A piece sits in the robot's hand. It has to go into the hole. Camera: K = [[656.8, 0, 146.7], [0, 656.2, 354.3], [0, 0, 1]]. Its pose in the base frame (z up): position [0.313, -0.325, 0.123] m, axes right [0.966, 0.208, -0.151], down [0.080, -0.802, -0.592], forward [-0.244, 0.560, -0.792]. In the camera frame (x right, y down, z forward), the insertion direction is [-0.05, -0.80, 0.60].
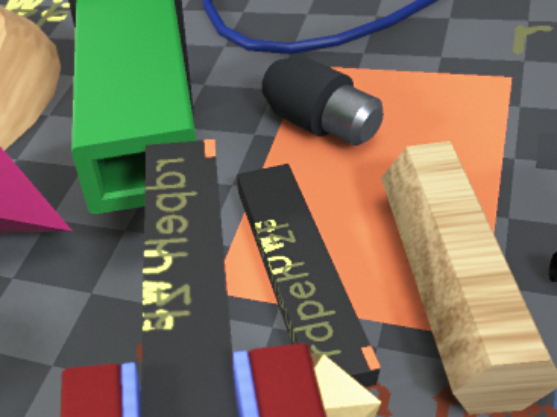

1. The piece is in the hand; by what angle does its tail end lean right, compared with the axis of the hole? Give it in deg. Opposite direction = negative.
-3

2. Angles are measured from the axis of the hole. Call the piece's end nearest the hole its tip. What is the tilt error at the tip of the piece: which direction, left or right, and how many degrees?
Right, 3°

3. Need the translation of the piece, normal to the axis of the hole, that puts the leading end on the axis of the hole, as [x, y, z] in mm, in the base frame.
[-9.3, -2.5, -3.7]

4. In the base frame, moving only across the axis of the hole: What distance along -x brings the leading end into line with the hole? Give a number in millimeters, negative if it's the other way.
9

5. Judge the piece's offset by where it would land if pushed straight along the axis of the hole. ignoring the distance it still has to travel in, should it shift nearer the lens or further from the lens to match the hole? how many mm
further from the lens, 4 mm

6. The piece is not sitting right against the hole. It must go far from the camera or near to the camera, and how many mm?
Far from the camera, by 4 mm.

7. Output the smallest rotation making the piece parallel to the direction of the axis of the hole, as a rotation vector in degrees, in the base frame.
[0, 0, 3]

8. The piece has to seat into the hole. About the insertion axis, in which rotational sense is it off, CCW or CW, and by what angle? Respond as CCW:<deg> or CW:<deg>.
CW:3

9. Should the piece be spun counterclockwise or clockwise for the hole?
Counterclockwise

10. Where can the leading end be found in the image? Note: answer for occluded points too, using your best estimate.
[180, 154]

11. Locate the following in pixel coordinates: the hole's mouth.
[139, 173]

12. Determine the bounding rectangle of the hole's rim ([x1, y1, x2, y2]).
[96, 150, 180, 196]

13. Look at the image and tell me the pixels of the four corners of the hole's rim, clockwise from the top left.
[96, 162], [175, 150], [180, 184], [105, 196]

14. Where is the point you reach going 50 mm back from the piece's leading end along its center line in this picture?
[187, 337]

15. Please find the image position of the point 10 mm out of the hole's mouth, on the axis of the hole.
[141, 203]

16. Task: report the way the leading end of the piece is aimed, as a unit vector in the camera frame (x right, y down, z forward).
[0.01, -0.80, 0.60]

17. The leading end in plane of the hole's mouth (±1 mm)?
yes

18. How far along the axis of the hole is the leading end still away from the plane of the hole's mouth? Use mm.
1 mm

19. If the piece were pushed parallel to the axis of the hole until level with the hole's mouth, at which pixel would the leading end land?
[180, 152]

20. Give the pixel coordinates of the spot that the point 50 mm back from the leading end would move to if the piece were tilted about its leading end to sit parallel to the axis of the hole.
[205, 336]

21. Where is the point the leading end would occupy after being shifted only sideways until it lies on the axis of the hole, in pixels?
[139, 175]
